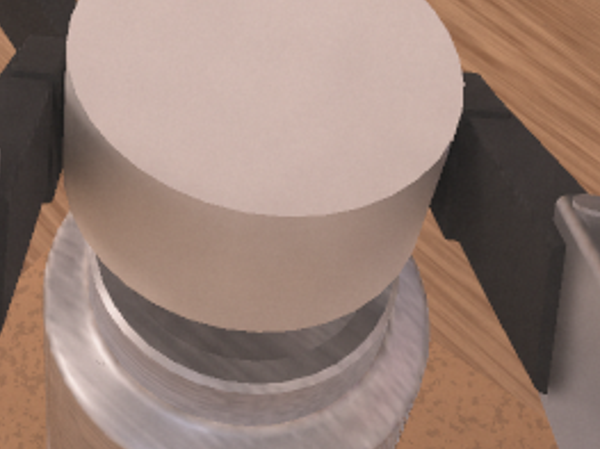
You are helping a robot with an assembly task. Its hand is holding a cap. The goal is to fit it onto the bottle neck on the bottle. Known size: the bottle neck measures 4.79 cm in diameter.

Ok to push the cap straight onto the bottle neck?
No. Swing the cap's back end 2° toward the viewer, pivoting on its bottom. Move the cap 0.002 m to the right and 0.002 m toward the viewer. Then push it straight on.
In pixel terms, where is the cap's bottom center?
(242, 167)
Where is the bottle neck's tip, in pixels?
(244, 238)
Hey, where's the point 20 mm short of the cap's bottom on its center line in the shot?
(259, 74)
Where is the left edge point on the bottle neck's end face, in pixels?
(99, 209)
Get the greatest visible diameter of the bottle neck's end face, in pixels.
303 px
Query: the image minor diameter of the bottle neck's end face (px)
259 px
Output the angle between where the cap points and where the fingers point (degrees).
60°
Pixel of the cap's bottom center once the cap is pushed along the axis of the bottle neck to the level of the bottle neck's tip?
(233, 226)
